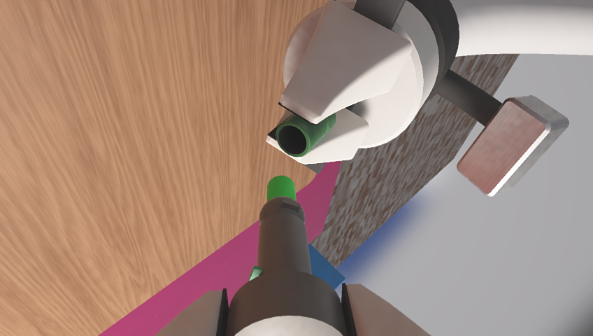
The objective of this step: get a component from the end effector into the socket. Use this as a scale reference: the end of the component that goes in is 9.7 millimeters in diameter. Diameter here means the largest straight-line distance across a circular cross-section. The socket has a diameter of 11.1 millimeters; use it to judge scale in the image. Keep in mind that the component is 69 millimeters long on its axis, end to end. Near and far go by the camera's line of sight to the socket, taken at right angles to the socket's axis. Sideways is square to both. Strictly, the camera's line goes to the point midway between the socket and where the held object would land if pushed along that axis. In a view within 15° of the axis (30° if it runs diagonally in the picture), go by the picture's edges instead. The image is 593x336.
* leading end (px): (281, 187)
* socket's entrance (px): (292, 140)
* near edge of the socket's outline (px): (301, 131)
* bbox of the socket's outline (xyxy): [278, 125, 306, 154]
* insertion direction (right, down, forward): [0.47, -0.49, 0.73]
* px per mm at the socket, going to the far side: 2.2
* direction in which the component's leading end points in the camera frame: [-0.05, -0.46, 0.88]
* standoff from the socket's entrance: 9 mm
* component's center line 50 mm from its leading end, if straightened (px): (184, 287)
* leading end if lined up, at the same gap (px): (279, 151)

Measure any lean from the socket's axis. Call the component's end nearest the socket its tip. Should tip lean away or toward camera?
toward

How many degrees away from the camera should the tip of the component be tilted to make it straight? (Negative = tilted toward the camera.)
-24.8°

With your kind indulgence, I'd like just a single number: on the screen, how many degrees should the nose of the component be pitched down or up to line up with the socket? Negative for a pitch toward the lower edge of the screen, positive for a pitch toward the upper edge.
-20.1°

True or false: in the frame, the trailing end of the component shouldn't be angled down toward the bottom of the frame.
True

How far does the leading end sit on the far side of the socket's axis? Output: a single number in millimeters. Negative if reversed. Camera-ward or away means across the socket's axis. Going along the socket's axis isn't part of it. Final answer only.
11

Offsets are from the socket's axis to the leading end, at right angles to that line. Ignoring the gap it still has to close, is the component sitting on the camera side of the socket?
No

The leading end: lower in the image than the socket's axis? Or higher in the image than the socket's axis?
lower
